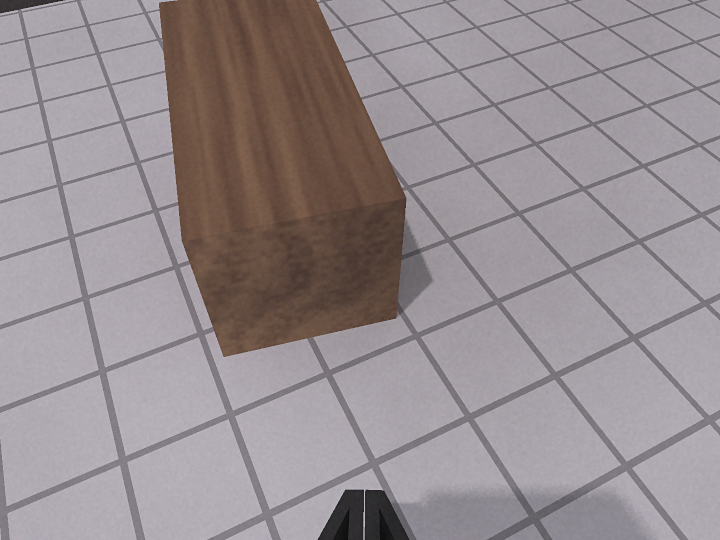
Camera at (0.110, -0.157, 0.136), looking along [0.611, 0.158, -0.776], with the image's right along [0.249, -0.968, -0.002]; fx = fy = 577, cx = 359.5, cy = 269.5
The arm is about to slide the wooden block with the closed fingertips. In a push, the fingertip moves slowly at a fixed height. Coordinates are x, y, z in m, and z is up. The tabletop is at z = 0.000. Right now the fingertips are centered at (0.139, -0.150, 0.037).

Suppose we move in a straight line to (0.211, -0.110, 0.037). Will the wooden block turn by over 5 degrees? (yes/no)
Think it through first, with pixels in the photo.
The push goes from (364, 503) to (280, 180).
In the photo, it goes mostly up.
The center of mass is at (270, 151). Projected to the push's height, it's at (265, 114).
The push's line passes through the center of mass.
Pushing up, through the center of mass, slides it with almost no turn.
Answer: no
